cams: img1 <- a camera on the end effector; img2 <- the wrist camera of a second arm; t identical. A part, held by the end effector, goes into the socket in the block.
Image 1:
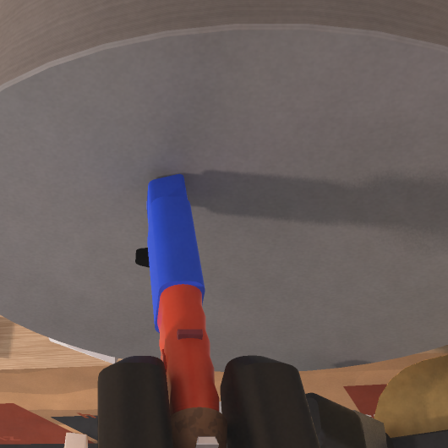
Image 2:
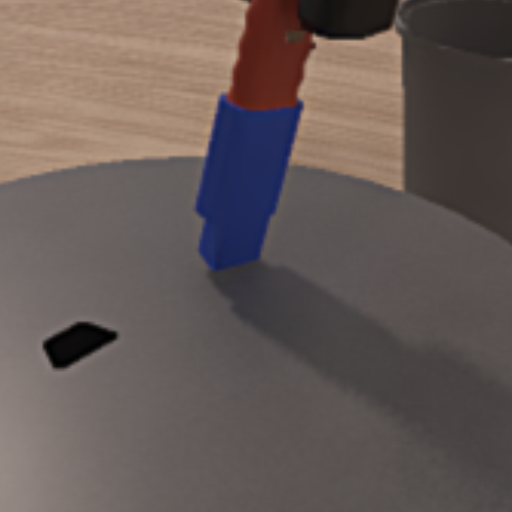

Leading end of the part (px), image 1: (164, 193)
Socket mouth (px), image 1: (152, 258)
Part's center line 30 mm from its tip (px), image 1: (185, 361)
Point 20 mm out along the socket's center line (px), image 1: (146, 360)
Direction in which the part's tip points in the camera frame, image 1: [0.00, -0.67, 0.74]
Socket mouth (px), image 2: (75, 342)
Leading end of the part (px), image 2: (224, 256)
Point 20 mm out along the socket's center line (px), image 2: (50, 201)
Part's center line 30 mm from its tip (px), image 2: (276, 41)
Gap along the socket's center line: 1.3 mm
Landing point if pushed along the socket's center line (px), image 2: (225, 264)
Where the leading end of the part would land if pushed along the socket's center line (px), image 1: (164, 186)

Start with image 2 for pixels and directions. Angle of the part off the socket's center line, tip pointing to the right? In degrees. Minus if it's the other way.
-15

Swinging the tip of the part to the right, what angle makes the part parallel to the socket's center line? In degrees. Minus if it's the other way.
15

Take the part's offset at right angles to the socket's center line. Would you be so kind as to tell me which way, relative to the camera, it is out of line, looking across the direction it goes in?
Away from the camera

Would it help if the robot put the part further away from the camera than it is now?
No

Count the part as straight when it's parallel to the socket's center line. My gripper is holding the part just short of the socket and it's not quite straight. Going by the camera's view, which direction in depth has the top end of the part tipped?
Away from the camera

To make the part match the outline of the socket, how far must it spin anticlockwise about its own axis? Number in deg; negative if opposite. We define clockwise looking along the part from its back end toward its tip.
1
